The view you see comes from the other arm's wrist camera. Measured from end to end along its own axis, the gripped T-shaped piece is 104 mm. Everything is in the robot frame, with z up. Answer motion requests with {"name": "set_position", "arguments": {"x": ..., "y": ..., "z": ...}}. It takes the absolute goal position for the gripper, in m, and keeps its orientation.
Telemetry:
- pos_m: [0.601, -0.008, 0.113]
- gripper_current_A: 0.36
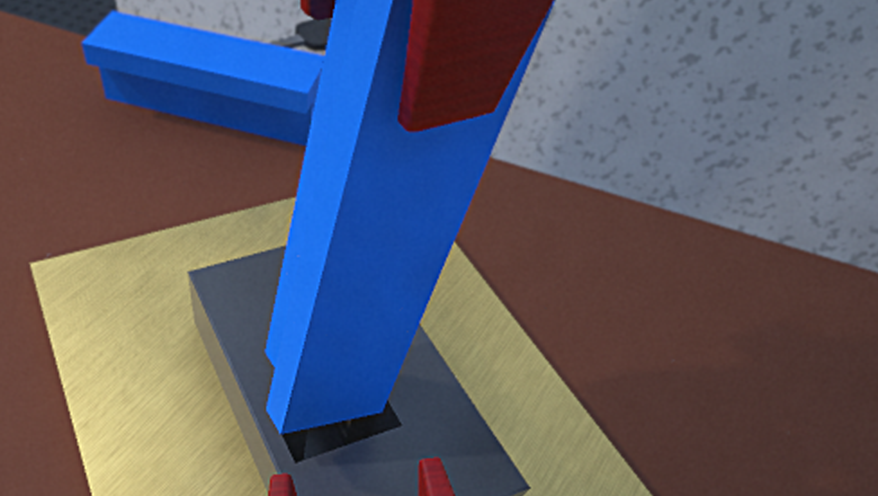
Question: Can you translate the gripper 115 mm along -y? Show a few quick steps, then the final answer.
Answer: Now at [0.601, -0.008, 0.113]
Move by [0.000, -0.115, 0.000]
x: 0.601 + 0.000 = 0.601
y: -0.008 - 0.115 = -0.123
z: 0.113 + 0.000 = 0.113
Final answer: {"name": "set_position", "arguments": {"x": 0.601, "y": -0.123, "z": 0.113}}
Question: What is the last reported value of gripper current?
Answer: 0.36 A
